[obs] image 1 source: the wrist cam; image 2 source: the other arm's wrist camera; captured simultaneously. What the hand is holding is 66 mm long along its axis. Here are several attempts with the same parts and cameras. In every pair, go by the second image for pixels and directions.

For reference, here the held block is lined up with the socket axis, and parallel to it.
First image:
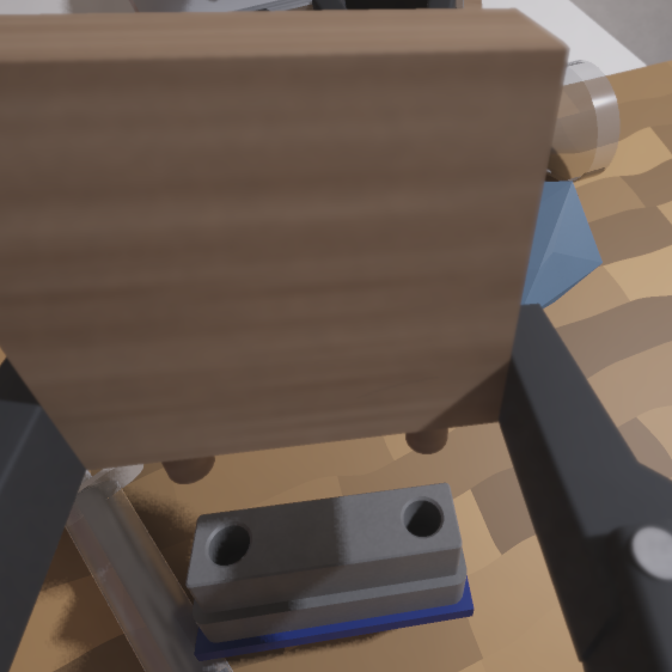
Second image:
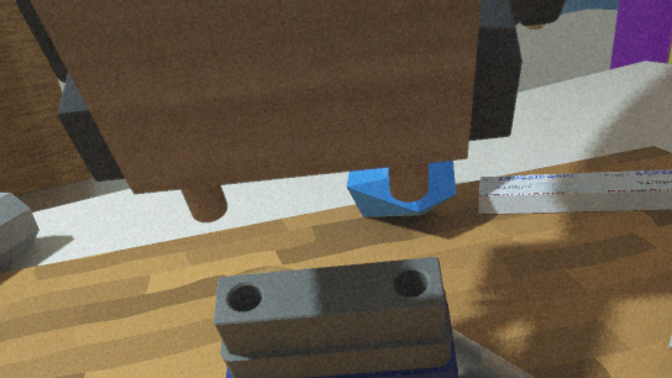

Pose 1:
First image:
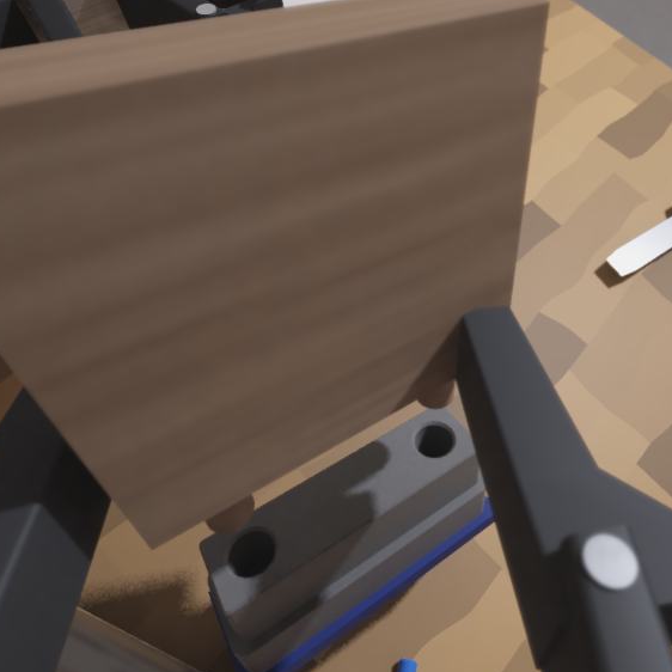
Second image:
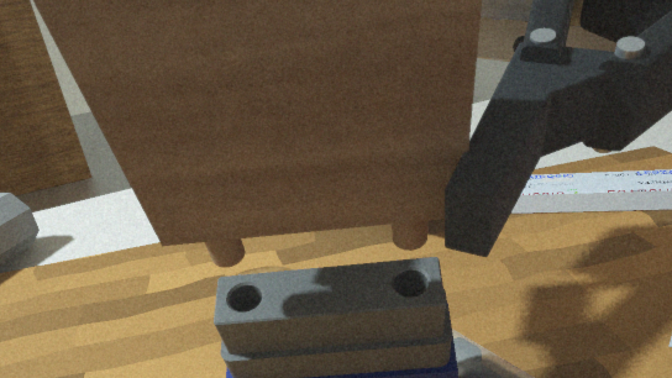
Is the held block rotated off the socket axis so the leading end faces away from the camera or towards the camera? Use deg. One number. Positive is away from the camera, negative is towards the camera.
0

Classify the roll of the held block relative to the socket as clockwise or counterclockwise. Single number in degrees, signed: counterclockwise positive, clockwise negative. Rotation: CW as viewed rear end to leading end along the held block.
0

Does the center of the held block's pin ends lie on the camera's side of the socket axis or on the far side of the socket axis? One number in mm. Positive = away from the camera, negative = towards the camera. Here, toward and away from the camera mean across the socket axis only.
0.2

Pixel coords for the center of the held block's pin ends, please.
(318, 247)

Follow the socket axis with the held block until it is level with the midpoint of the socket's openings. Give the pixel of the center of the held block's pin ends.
(326, 288)

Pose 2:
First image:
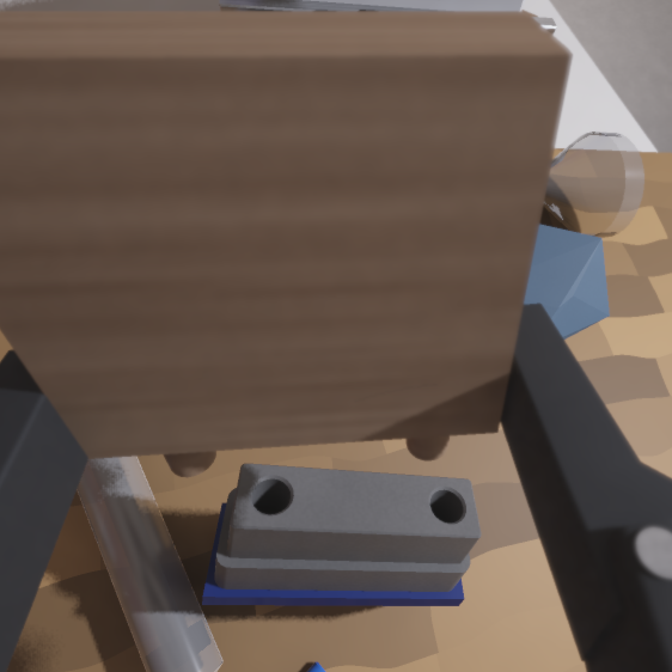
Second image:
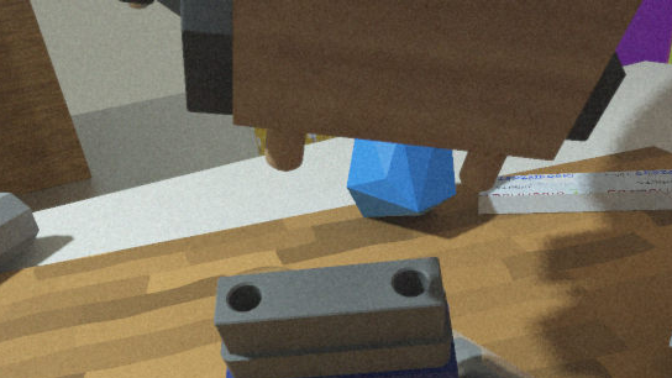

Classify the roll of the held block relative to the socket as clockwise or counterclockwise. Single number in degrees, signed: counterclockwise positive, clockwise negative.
0

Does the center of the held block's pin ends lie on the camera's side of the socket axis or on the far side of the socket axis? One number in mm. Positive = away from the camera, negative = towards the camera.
6.2

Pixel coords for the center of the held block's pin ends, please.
(381, 170)

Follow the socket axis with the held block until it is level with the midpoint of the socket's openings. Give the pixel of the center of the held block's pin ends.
(387, 260)

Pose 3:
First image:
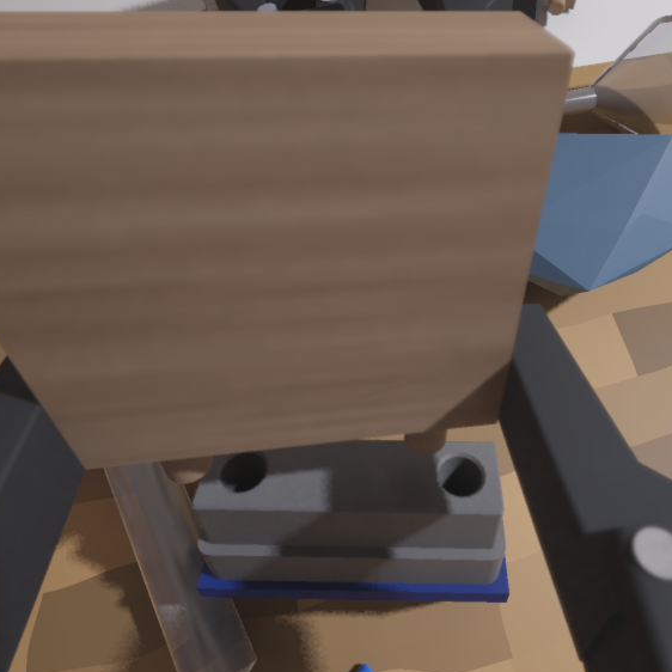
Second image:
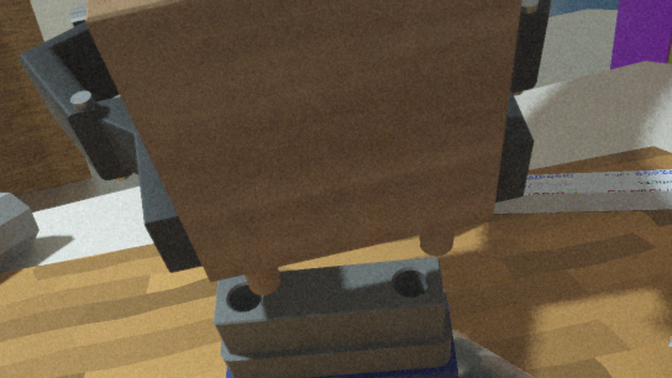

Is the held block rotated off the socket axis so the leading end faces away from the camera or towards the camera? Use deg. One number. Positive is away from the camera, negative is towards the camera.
0

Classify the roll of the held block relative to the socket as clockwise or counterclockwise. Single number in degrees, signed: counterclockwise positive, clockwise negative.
9

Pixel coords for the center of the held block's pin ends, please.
(351, 264)

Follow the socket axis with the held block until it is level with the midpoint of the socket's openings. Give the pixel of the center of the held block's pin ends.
(353, 284)

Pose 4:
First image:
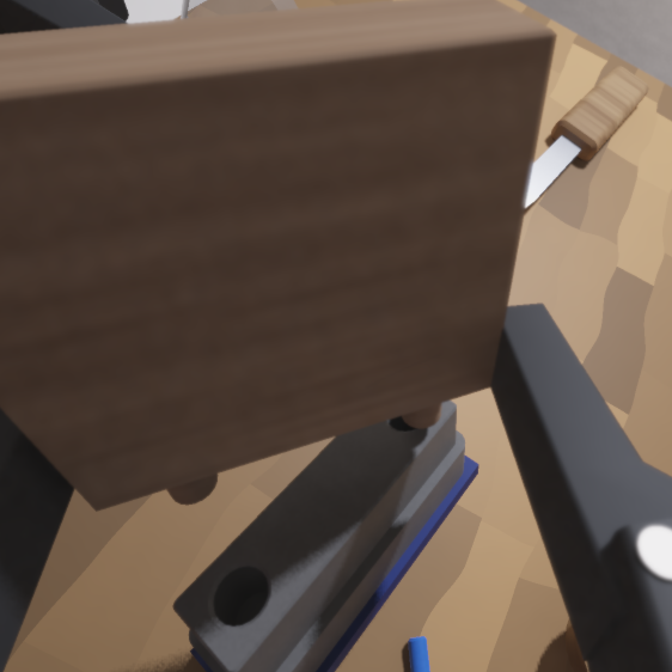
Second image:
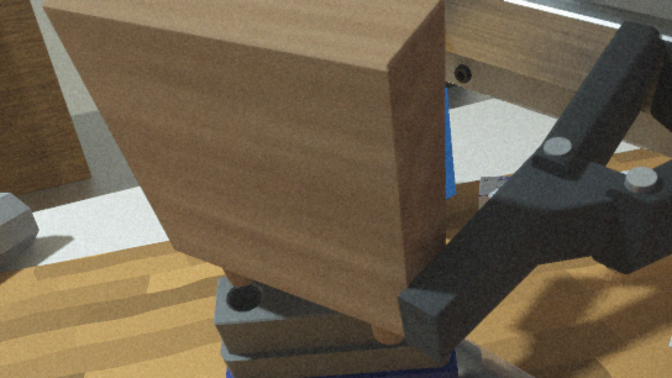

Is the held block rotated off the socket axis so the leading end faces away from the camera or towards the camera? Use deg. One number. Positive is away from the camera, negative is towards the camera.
-2

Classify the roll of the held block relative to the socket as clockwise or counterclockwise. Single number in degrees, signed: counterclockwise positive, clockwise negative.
-31

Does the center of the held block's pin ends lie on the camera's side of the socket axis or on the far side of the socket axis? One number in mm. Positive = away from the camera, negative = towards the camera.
-6.0

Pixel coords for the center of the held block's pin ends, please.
(312, 302)

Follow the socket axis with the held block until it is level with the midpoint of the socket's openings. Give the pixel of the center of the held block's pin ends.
(315, 312)
